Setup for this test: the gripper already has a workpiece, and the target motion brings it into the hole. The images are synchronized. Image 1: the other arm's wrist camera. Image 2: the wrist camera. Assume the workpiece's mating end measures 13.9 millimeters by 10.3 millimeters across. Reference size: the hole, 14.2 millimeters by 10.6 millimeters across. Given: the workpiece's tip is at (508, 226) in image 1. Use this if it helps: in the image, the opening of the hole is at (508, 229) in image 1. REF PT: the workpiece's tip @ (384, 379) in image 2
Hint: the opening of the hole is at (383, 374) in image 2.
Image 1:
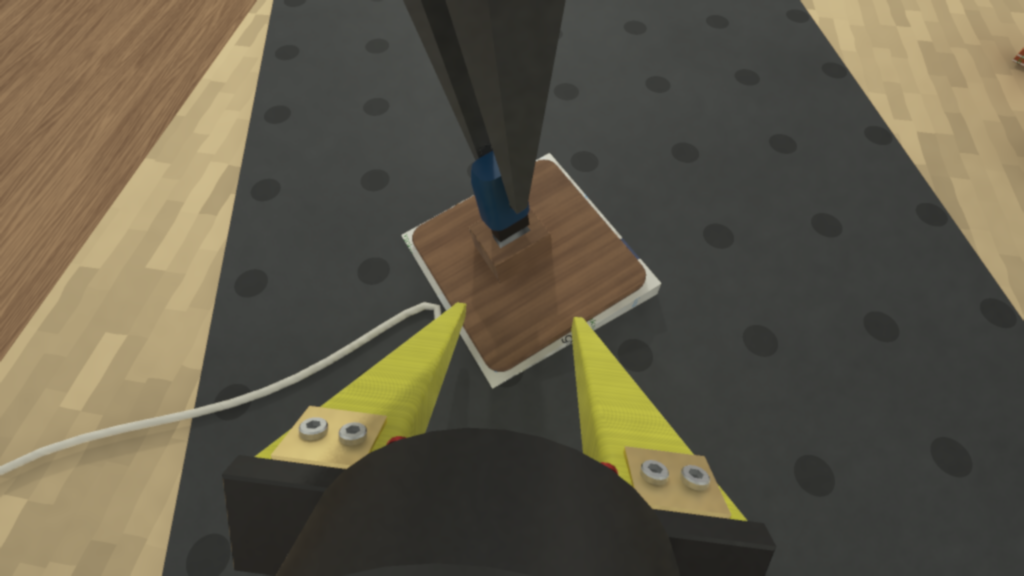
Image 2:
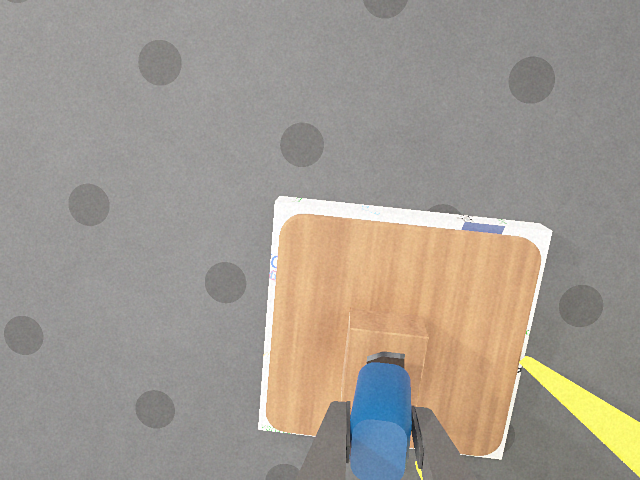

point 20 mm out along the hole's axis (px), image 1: (502, 200)
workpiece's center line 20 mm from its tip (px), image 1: (500, 191)
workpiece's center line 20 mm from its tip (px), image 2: (381, 418)
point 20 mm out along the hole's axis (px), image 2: (388, 415)
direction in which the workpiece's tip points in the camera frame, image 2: [0.16, -0.20, 0.97]
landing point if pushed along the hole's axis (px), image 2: (383, 374)
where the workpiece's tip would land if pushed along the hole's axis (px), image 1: (508, 229)

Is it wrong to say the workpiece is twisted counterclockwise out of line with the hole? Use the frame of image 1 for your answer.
No

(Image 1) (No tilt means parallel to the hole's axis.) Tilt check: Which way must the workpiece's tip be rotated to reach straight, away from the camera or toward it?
The tip must be rotated 6° away from the camera.

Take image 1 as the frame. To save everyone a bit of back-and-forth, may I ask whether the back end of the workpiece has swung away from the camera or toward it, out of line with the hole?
Away

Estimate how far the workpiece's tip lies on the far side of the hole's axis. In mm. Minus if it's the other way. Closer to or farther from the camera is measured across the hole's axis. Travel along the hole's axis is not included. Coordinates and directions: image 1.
0.0
